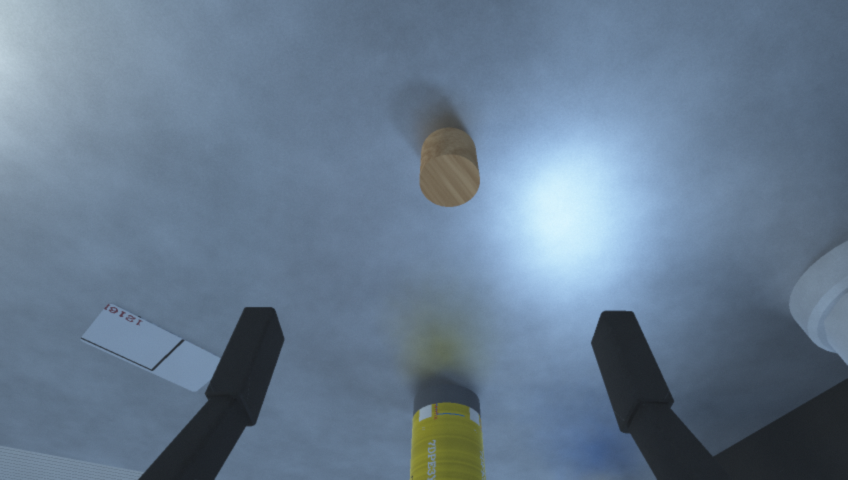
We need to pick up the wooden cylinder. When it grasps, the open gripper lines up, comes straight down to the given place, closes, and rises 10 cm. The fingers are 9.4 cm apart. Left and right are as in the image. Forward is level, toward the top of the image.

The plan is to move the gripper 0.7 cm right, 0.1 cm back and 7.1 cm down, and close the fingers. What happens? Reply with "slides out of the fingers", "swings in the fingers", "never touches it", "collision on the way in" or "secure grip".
never touches it
